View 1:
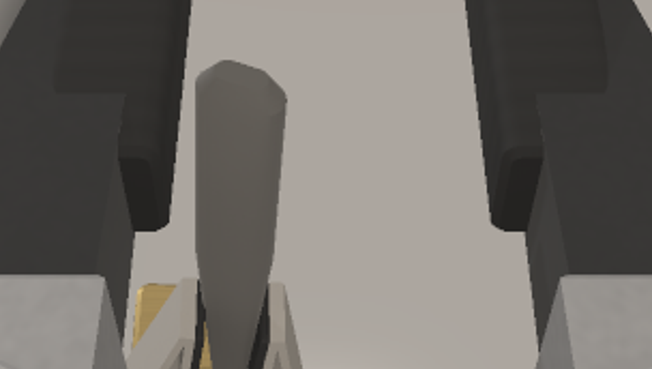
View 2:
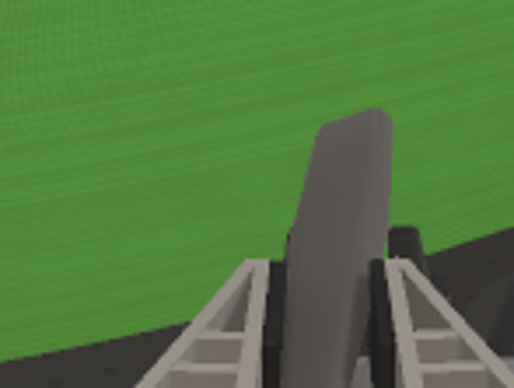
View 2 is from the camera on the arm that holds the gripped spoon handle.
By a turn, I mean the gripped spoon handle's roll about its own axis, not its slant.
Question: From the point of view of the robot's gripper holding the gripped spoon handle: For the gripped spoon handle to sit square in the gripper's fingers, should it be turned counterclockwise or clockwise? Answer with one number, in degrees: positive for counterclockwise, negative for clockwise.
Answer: -22

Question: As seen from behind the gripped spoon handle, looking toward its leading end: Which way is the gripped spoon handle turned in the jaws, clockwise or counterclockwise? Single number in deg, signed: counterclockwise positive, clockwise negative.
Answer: 22

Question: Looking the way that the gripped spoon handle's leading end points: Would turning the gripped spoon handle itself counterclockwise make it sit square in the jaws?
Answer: No
